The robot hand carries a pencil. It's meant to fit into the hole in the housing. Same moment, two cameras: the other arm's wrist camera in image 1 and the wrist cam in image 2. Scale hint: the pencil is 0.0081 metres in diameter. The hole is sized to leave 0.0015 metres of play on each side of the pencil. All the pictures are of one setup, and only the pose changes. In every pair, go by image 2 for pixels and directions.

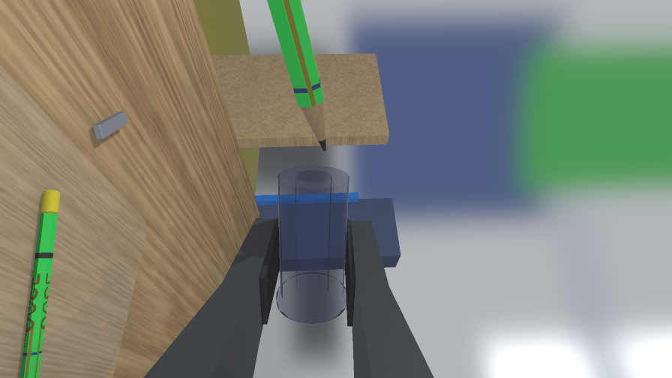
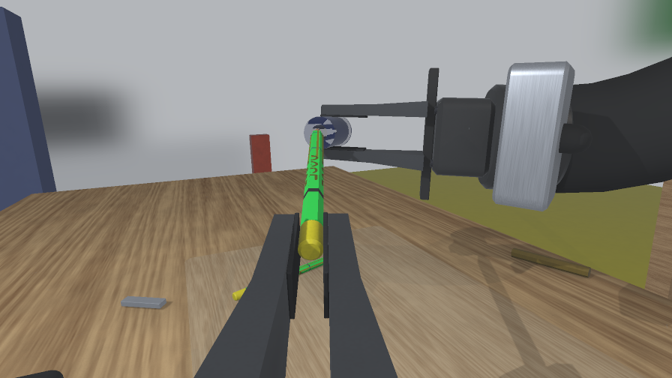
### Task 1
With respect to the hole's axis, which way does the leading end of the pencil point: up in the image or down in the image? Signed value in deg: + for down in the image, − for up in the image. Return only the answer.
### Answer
-16
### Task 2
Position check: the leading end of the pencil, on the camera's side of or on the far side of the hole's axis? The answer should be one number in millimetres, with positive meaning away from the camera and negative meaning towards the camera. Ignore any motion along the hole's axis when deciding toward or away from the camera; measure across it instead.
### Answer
-1.7
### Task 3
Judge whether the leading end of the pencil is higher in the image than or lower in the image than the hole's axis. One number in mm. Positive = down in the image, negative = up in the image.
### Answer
-3.0
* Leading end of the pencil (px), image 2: (317, 128)
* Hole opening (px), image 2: (319, 133)
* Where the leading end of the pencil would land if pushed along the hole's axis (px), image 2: (321, 128)
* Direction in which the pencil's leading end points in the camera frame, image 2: [-0.03, -0.43, 0.90]
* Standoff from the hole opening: 8.5 mm

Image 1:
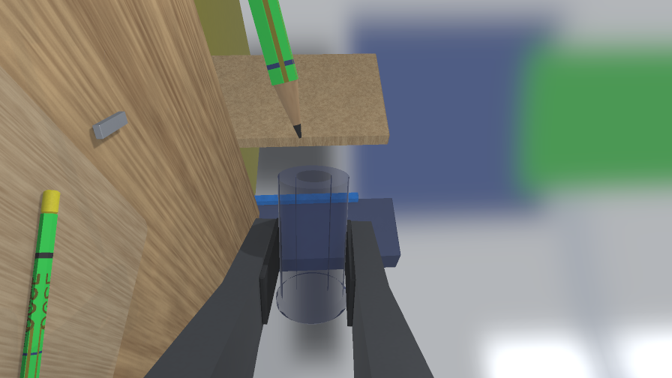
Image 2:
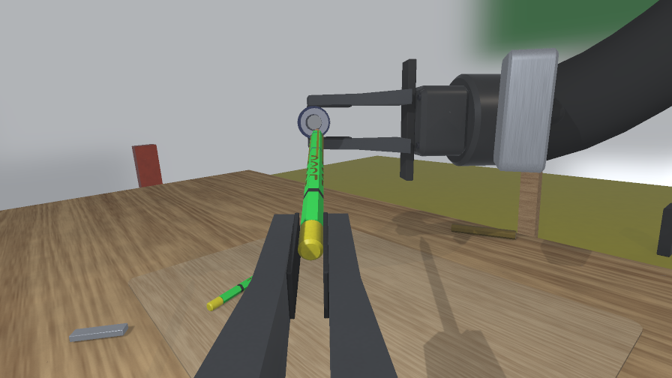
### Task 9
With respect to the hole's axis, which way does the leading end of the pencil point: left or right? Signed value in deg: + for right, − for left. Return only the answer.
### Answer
1
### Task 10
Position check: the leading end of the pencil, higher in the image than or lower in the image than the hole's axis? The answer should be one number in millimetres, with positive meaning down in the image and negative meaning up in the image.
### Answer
3.9
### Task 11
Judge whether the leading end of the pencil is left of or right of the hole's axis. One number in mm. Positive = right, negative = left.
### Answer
2.6
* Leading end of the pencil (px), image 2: (317, 128)
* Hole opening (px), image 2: (313, 122)
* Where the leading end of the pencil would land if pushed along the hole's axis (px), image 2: (317, 128)
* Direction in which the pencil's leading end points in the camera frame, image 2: [-0.03, -0.43, 0.90]
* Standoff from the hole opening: 12.4 mm

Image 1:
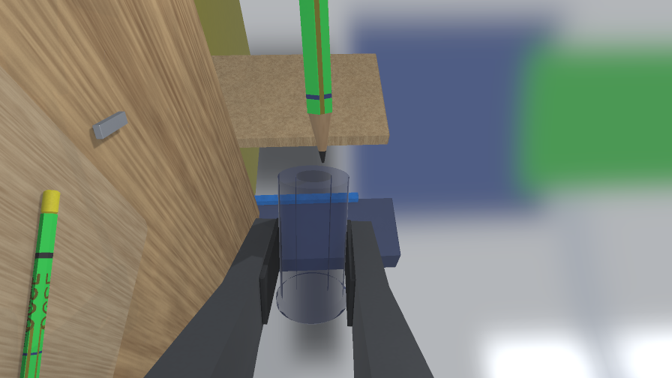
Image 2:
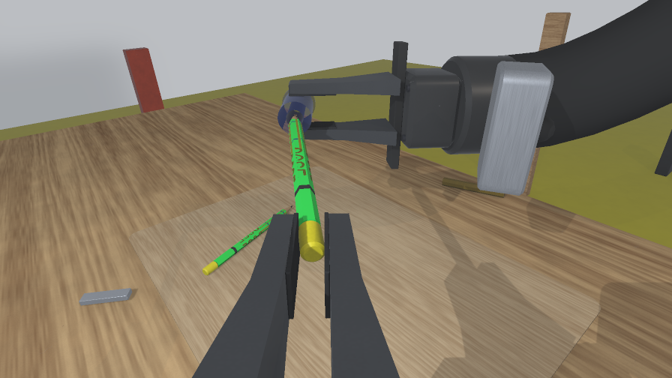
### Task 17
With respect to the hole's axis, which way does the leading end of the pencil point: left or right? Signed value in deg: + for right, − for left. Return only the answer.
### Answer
-6
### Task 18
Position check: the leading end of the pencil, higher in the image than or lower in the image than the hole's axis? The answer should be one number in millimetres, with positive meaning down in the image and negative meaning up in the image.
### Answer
-2.8
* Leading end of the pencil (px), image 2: (293, 116)
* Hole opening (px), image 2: (294, 118)
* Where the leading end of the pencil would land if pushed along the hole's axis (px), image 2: (294, 114)
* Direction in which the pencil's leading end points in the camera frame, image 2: [-0.14, -0.48, 0.86]
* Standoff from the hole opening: 4.4 mm

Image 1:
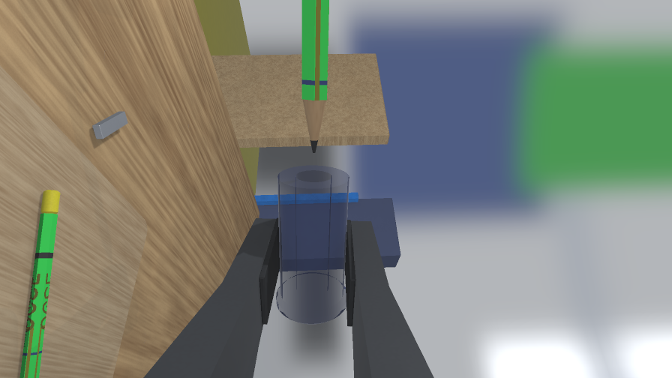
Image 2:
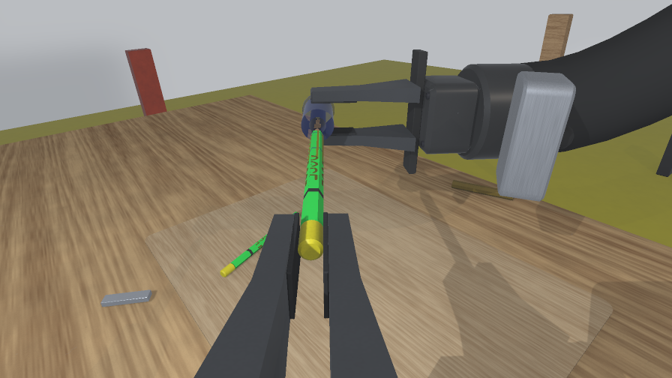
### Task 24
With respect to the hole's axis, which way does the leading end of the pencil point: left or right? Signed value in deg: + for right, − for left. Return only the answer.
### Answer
0
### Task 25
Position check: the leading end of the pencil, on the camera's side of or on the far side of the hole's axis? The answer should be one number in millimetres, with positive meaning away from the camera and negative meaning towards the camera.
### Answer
0.0
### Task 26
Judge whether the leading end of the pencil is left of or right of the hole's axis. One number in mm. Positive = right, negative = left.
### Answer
0.0
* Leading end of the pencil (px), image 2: (317, 128)
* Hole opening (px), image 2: (317, 125)
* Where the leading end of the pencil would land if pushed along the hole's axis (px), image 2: (317, 125)
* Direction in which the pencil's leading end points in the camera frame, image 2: [-0.03, -0.43, 0.90]
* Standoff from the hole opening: 7.4 mm

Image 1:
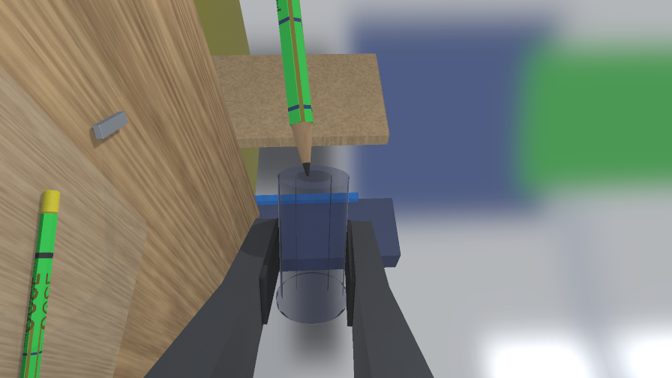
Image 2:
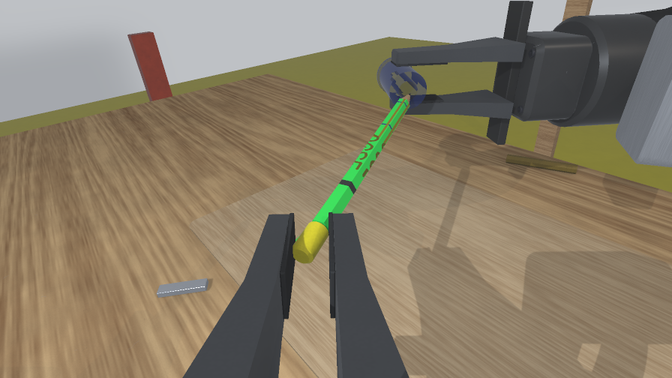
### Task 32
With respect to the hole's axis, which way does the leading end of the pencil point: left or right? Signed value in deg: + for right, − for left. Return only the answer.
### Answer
25
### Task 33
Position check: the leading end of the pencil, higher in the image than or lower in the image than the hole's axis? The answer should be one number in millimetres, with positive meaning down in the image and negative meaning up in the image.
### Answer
1.7
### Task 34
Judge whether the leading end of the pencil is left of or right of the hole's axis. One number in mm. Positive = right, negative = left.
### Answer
1.2
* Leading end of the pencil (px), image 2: (410, 94)
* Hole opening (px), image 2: (408, 90)
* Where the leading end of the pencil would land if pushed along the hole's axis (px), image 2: (409, 93)
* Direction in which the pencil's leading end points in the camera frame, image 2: [0.40, -0.56, 0.72]
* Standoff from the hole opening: 0.3 mm

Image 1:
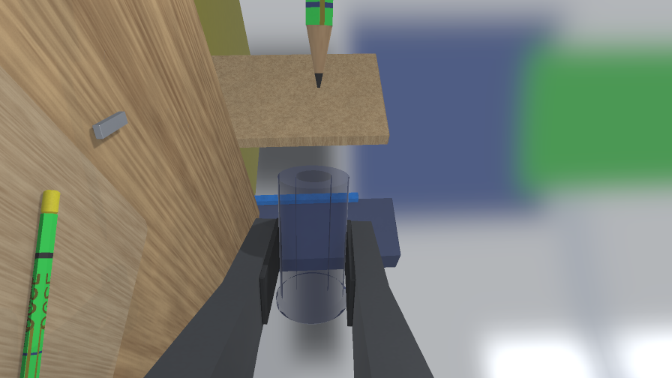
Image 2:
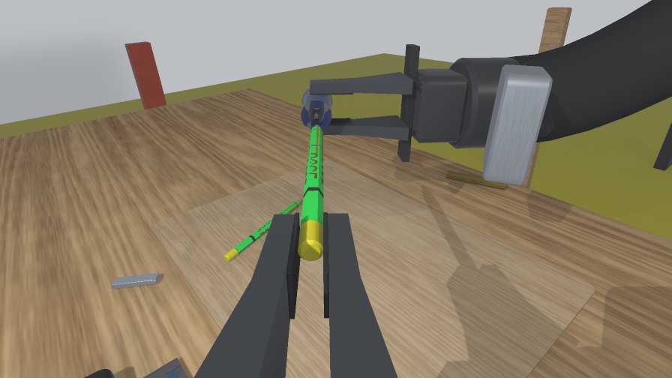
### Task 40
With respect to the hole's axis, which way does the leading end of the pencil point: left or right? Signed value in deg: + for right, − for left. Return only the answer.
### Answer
0
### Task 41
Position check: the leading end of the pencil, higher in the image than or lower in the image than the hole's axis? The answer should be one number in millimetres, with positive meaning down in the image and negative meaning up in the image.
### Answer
-1.1
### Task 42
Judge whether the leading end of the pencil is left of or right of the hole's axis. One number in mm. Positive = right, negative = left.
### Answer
0.9
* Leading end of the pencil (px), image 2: (317, 124)
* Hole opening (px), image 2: (316, 115)
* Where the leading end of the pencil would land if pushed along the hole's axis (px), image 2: (317, 114)
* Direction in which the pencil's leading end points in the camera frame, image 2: [-0.03, -0.45, 0.89]
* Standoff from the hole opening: 26.4 mm
